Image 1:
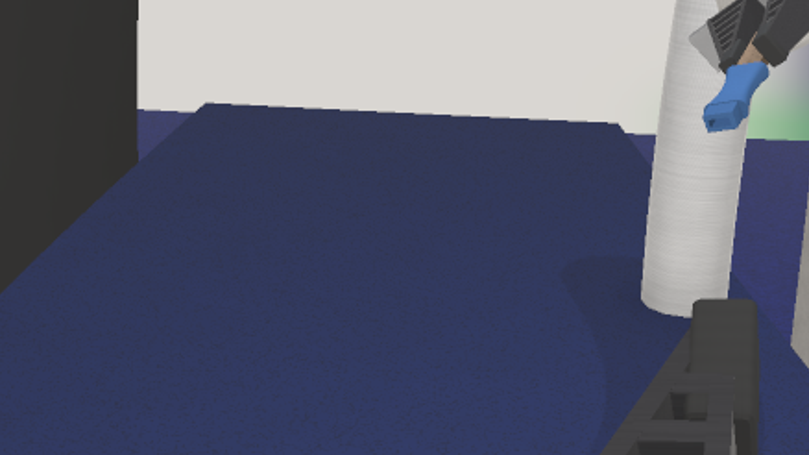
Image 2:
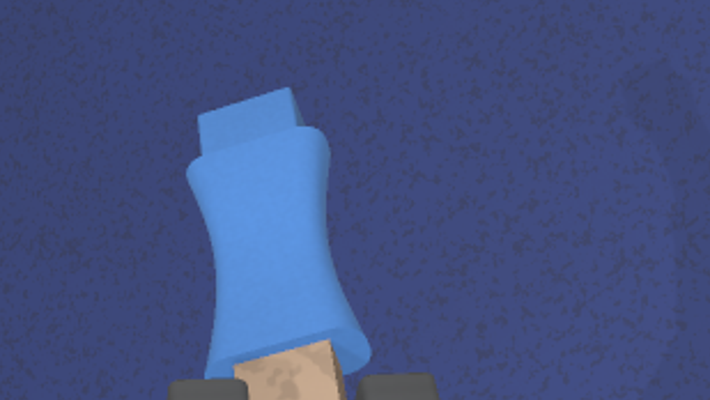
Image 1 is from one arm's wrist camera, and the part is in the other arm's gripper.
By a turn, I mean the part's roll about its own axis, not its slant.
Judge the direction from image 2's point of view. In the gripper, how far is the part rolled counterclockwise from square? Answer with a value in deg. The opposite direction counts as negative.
23

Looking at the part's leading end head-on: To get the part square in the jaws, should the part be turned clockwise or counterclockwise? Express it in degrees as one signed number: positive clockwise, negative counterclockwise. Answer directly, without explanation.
-23

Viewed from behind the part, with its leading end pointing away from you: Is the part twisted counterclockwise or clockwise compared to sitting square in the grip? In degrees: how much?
23° counterclockwise

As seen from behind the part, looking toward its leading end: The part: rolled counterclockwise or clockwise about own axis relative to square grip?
counterclockwise
